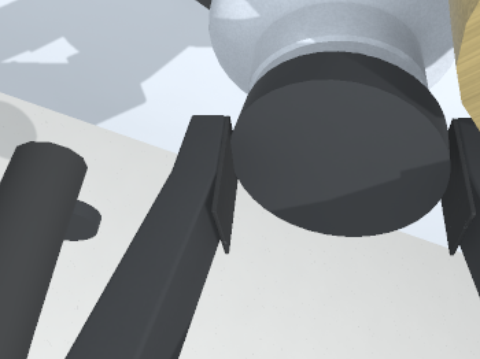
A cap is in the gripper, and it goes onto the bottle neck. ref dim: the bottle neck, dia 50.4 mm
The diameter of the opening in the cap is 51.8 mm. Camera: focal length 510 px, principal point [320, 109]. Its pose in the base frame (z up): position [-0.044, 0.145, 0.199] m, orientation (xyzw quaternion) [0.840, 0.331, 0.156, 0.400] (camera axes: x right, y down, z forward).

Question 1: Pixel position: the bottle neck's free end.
[337, 104]
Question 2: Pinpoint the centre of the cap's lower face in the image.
[342, 137]
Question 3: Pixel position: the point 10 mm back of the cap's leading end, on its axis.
[337, 164]
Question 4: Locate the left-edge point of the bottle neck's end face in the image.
[252, 106]
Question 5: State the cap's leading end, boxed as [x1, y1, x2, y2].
[242, 50, 447, 204]
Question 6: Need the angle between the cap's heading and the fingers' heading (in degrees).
14
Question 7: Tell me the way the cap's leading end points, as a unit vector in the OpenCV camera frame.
[0.14, -0.63, 0.76]
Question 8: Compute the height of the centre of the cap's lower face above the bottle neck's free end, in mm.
10.9
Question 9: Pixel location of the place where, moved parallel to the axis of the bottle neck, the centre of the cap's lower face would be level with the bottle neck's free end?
[341, 106]
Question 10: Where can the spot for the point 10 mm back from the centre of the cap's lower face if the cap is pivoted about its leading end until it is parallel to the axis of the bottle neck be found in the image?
[343, 169]
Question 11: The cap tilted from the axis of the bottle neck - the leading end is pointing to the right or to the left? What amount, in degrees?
7 degrees right
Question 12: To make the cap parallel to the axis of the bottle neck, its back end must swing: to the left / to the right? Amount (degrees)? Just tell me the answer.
7 degrees right
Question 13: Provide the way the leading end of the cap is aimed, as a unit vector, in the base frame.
[0.23, -0.05, -0.97]
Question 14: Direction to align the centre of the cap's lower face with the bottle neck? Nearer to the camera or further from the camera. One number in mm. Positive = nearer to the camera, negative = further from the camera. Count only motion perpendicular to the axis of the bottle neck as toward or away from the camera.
0.9
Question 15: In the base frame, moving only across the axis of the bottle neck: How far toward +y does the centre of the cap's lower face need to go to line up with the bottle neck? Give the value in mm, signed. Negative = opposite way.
-0.1
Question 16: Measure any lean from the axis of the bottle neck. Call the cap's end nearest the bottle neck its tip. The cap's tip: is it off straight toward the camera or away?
Away, by 11°.
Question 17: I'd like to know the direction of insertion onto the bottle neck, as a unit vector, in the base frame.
[0.00, 0.00, -1.00]
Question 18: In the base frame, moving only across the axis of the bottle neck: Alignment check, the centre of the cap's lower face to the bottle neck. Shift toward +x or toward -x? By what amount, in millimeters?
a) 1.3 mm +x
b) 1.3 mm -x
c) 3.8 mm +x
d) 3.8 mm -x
b
